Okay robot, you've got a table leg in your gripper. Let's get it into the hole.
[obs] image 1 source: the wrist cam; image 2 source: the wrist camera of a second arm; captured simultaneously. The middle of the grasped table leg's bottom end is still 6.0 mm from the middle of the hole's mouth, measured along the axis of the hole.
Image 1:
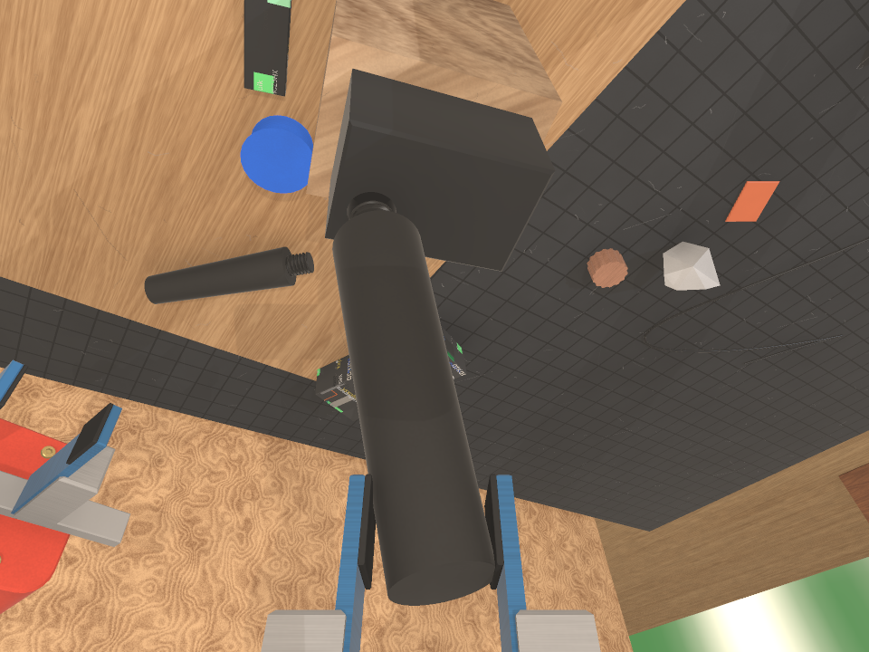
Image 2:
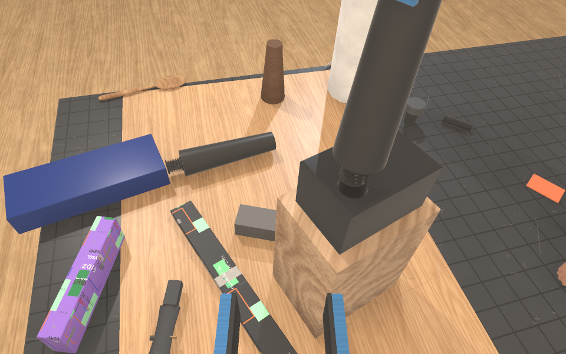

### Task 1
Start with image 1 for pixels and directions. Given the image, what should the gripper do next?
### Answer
Tilt the table leg's rear end 6° left, pivoting on its leading end. Move the table leg 1.7 mm to the far side. Then push it straight in.

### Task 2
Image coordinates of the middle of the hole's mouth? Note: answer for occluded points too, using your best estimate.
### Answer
x=371, y=213

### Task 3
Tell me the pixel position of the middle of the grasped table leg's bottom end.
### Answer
x=371, y=219

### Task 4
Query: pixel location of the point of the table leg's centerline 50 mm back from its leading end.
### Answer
x=392, y=322

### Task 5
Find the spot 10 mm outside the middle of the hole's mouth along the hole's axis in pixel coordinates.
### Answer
x=371, y=230

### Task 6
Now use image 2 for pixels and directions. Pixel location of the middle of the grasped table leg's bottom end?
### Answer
x=352, y=177

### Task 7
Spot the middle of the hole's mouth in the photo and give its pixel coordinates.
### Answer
x=352, y=186

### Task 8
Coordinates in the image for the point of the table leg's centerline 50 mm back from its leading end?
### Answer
x=377, y=99

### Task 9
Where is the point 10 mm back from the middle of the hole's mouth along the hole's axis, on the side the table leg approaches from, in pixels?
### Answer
x=356, y=174

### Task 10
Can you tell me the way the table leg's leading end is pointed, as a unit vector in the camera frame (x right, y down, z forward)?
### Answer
[-0.10, 0.72, 0.69]

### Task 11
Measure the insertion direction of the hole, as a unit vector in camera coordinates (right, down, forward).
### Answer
[-0.04, 0.65, 0.76]

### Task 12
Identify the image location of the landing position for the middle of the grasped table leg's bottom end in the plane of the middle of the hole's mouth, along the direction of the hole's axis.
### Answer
x=350, y=184

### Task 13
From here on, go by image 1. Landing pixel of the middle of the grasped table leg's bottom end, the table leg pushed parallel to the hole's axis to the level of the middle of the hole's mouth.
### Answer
x=371, y=208

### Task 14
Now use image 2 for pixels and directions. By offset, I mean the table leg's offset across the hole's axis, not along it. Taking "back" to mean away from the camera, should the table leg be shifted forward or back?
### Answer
forward

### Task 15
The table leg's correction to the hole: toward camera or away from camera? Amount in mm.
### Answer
Toward camera, 0.7 mm.

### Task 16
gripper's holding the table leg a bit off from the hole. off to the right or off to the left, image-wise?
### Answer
to the left

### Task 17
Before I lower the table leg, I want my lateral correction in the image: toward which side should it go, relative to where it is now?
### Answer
The right.
